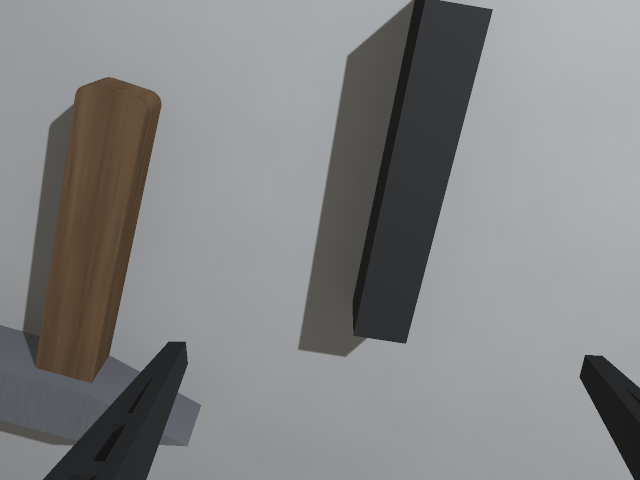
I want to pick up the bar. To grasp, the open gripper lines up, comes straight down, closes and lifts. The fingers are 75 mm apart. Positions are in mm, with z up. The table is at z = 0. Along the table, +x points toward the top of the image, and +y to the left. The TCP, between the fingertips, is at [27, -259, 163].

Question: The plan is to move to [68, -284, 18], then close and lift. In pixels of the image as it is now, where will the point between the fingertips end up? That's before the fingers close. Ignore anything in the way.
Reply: [426, 56]

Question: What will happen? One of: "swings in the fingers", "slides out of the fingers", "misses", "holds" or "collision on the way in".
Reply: holds

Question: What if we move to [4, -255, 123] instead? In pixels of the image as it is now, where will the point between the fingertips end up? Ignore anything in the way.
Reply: [356, 338]

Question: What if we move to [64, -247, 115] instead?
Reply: [329, 112]

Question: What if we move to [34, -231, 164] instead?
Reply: [234, 324]

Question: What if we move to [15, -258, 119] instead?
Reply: [368, 298]

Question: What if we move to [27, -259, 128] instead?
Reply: [373, 274]
